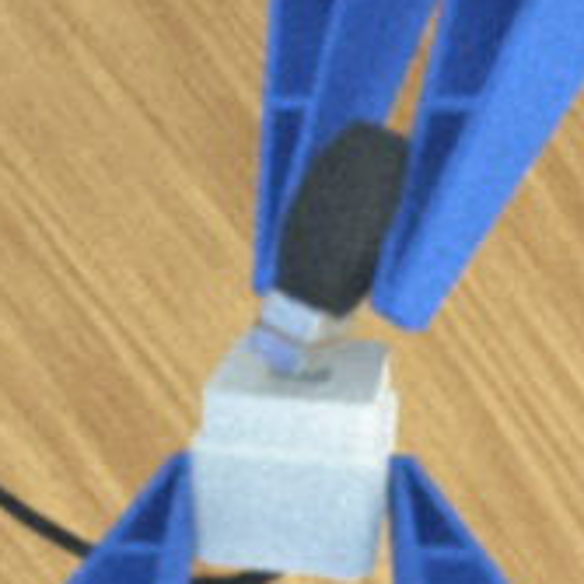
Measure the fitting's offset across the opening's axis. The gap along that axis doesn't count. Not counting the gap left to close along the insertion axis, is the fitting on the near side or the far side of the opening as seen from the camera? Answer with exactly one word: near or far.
near
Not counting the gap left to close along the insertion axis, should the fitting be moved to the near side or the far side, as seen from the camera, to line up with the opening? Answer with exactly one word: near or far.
far
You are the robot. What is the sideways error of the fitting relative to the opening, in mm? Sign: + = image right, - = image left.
-1 mm
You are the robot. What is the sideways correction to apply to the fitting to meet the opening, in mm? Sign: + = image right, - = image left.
+1 mm
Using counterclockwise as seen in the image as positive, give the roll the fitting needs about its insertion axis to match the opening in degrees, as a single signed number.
22.6
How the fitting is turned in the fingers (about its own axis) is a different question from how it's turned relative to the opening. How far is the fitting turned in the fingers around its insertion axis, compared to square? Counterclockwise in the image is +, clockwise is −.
10.9°
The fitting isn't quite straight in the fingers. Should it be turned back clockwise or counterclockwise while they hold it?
It should be turned back clockwise, 10.9 degrees.
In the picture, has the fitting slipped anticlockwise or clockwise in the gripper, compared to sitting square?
anticlockwise
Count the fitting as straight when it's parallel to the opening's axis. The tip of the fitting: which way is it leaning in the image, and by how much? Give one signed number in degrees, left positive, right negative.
17.8°
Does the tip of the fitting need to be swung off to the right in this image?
Yes.
